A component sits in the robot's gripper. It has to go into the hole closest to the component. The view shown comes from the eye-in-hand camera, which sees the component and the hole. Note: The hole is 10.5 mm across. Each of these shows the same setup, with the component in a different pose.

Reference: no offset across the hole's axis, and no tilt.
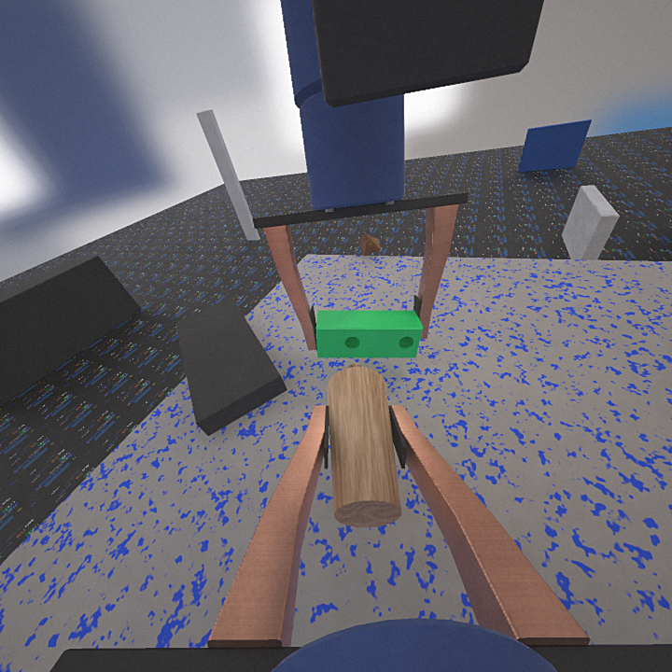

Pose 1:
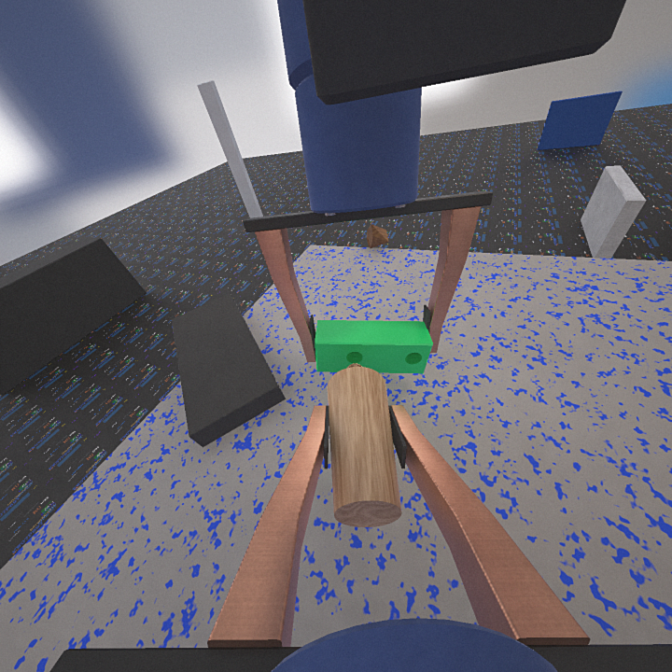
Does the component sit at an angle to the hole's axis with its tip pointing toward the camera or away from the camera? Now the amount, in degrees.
Away, 3°

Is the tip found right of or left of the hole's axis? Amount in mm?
Left, 0.2 mm

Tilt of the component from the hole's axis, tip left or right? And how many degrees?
Left, 2°

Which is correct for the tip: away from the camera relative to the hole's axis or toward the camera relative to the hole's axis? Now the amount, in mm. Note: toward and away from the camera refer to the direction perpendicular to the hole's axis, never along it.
Away, 1.4 mm
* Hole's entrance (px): (354,357)
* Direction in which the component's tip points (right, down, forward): [0.00, -0.60, 0.80]

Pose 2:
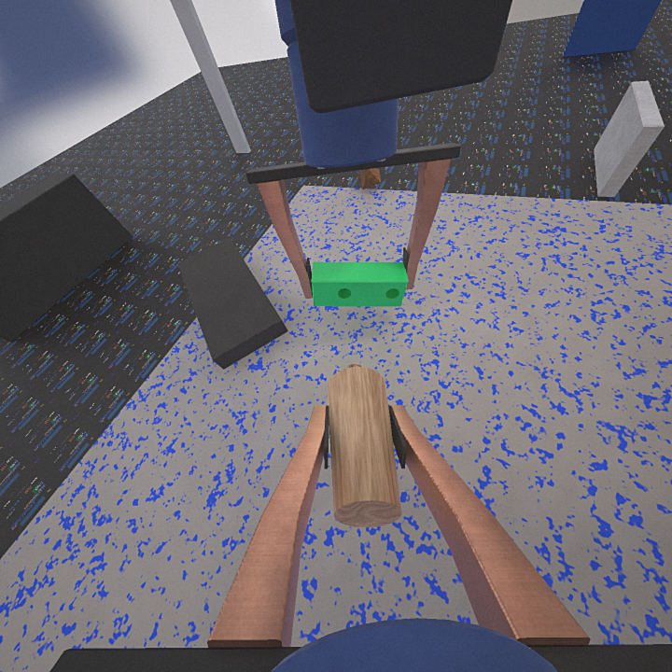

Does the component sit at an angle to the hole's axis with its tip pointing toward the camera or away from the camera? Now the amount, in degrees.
Away, 15°

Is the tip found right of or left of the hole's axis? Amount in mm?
Right, 5.2 mm

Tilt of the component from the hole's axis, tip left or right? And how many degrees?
Left, 1°
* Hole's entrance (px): (344,293)
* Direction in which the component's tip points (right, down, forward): [0.00, -0.60, 0.80]

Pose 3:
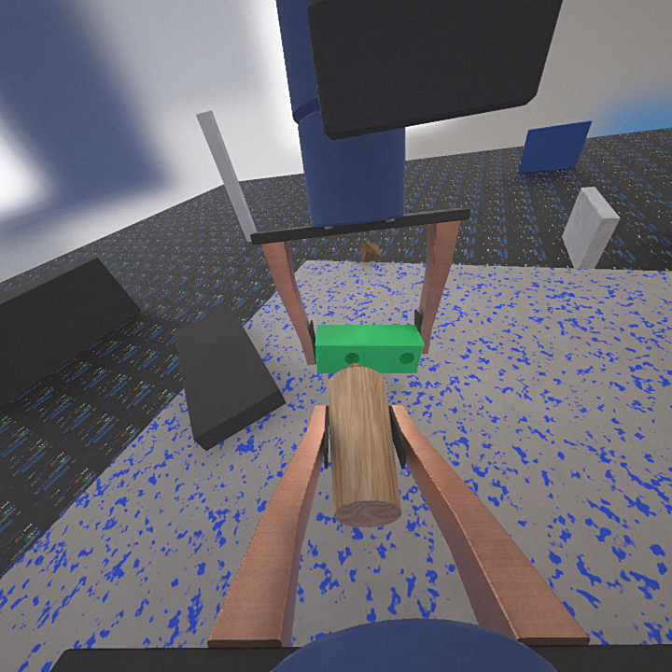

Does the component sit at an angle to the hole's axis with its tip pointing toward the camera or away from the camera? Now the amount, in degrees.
0°

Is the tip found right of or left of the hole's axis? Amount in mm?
Right, 1.1 mm

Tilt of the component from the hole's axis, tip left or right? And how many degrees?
0°

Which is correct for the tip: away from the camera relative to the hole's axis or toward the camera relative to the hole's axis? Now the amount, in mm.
Toward, 6.8 mm
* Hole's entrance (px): (352,358)
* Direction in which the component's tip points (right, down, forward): [0.00, -0.60, 0.80]

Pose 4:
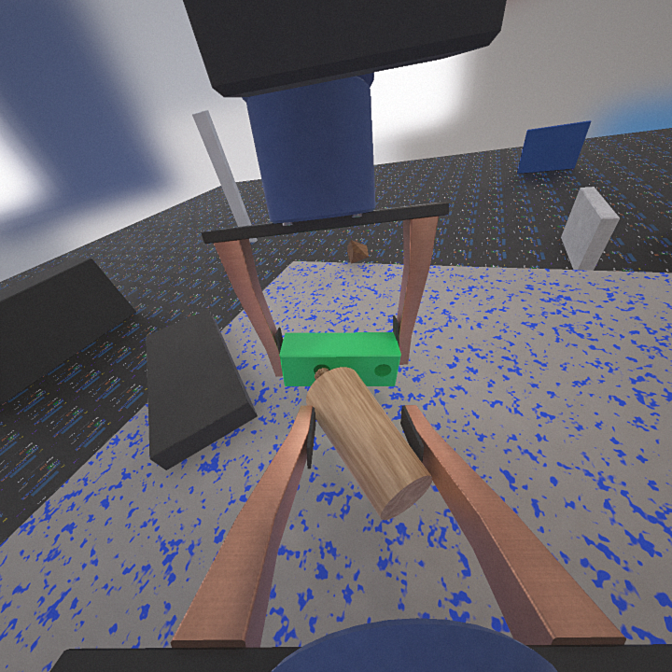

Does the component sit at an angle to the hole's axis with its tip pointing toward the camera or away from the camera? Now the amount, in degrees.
Away, 4°

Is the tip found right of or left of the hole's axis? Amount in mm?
Left, 0.1 mm

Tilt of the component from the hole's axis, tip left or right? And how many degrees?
Left, 27°

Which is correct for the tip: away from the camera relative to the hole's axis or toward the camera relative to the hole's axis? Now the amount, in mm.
Away, 0.1 mm
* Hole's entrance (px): (322,370)
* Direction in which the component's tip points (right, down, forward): [-0.46, -0.51, 0.73]

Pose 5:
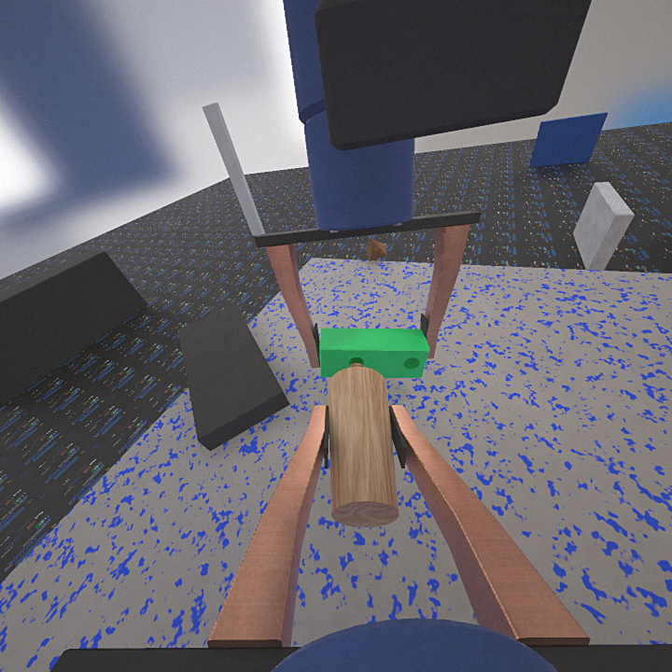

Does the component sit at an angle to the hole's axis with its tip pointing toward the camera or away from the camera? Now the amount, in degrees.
Away, 1°

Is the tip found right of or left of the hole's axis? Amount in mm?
Left, 0.5 mm

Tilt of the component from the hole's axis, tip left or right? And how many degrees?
0°

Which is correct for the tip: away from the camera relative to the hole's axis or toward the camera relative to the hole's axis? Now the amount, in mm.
Toward, 8.6 mm
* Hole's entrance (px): (356,363)
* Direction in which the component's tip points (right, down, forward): [0.02, -0.60, 0.80]

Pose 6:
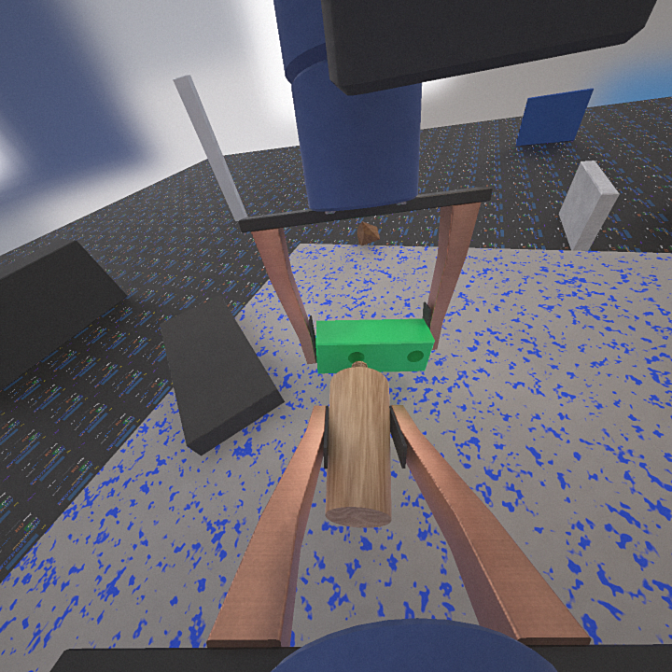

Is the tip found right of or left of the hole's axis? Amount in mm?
Right, 1.3 mm

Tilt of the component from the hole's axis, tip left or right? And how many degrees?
Right, 6°

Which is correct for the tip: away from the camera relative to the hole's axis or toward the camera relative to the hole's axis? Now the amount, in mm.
Away, 0.8 mm
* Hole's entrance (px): (356,357)
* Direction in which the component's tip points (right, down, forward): [0.07, -0.65, 0.75]

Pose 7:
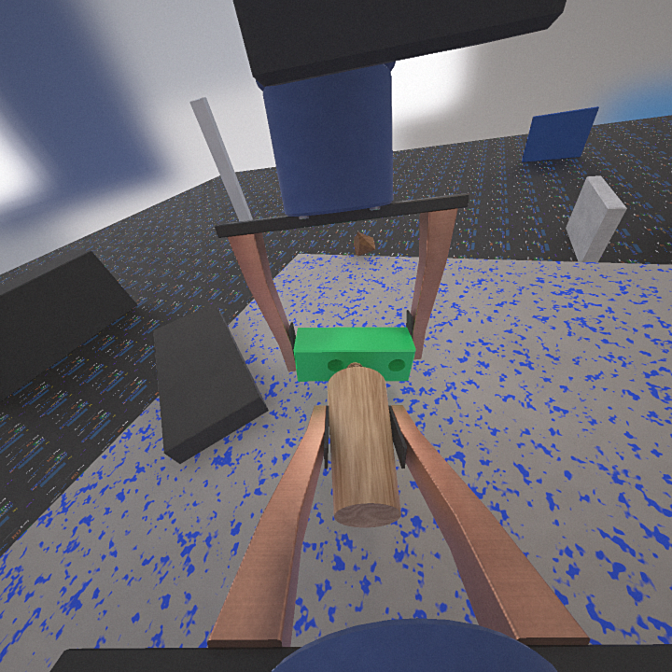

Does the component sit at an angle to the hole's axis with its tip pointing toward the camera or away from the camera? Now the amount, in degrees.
0°

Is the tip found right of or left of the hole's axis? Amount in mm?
Right, 11.5 mm

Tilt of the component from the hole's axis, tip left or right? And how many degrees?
0°

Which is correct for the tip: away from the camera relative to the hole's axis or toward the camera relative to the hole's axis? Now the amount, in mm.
Away, 1.8 mm
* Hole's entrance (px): (335,365)
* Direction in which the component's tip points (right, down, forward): [0.00, -0.62, 0.79]
